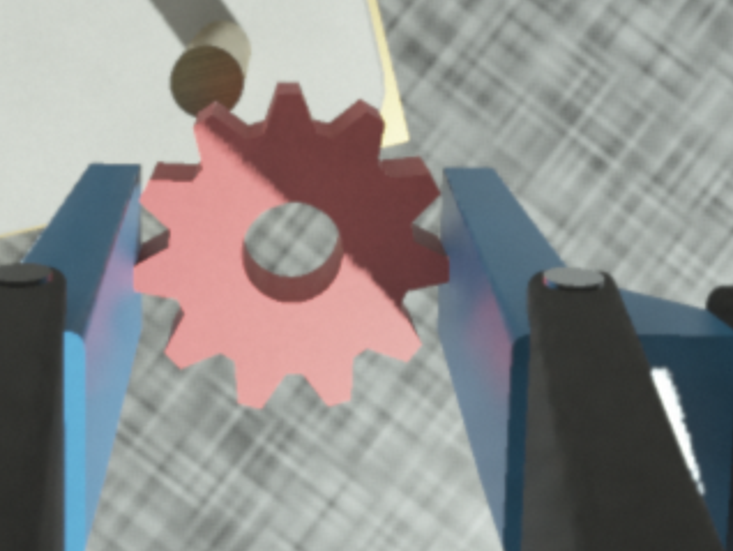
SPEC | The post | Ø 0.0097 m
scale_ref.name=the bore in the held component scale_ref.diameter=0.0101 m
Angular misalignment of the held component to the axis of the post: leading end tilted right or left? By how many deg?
left, 0.2 degrees
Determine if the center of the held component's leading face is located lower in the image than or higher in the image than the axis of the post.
lower
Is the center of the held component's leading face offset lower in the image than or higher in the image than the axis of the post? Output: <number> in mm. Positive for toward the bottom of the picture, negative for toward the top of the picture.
12.0
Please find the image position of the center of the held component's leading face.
(290, 229)
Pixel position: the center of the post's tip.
(206, 82)
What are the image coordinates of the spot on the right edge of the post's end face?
(244, 82)
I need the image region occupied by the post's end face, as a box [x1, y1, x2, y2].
[169, 45, 244, 119]
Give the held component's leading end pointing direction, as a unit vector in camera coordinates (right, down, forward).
[-0.06, -0.07, 1.00]
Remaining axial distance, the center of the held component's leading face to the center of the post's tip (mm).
Can't tell exactly when looking along the axis: probably 29 to 52 mm. A side view would settle it.
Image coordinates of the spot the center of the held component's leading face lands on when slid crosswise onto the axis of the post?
(191, 117)
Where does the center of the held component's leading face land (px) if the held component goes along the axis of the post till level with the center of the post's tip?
(287, 174)
